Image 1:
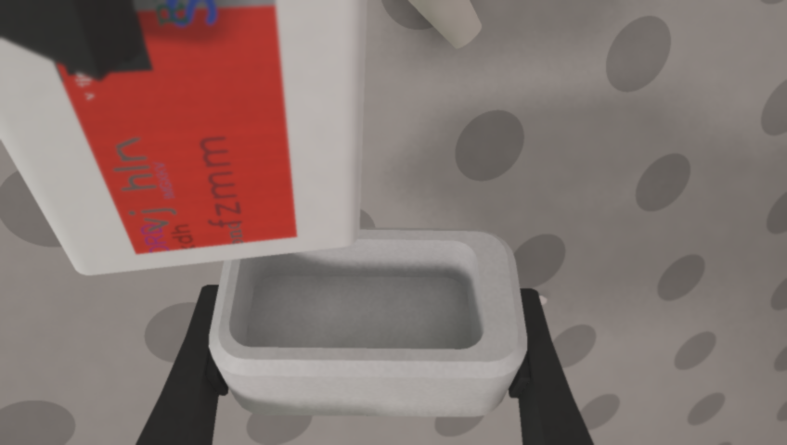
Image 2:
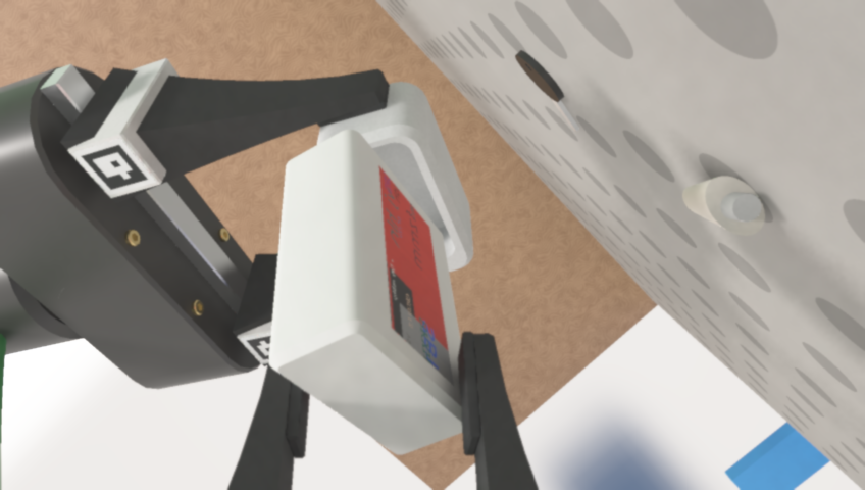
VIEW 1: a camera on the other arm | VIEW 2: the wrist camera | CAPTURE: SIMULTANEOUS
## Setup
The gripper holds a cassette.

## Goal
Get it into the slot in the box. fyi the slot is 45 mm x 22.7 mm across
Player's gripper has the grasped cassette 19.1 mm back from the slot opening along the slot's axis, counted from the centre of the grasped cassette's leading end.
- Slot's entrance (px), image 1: (358, 290)
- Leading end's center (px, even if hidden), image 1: (223, 218)
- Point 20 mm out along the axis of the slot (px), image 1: (355, 226)
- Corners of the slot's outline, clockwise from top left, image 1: (244, 237), (475, 240), (486, 349), (224, 346)
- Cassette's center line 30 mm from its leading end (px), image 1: (185, 54)
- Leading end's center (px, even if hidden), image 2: (369, 201)
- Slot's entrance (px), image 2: (396, 212)
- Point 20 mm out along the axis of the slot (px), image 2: (394, 263)
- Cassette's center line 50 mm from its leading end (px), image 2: (379, 382)
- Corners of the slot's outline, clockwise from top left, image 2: (324, 162), (406, 138), (458, 255), (387, 272)
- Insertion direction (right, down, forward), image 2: [-0.01, -0.70, 0.72]
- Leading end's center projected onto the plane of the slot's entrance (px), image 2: (373, 152)
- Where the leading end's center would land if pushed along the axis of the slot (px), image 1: (244, 280)
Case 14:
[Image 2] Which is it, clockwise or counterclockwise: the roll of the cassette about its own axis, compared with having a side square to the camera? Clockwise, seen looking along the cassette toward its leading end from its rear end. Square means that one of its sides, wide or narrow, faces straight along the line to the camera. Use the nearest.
Counterclockwise
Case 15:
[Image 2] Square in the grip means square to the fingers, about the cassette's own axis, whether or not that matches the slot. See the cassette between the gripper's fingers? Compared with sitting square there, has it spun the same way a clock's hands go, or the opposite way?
It has spun the opposite way to a clock's hands, by 32°.
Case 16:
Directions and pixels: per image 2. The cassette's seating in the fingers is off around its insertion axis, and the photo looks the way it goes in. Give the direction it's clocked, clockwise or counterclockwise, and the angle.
counterclockwise, 32°
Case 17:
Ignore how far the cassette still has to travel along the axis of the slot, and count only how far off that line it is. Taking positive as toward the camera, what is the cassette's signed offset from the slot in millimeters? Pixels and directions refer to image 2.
+20 mm
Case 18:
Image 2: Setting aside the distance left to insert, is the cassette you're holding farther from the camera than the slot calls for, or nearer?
Nearer
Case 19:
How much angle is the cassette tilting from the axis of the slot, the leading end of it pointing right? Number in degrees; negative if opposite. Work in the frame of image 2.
-5
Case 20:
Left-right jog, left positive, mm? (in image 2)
-7 mm
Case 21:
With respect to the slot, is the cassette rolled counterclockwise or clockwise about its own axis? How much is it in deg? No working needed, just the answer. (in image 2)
Counterclockwise, 11°
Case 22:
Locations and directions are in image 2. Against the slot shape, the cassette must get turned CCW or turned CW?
CW
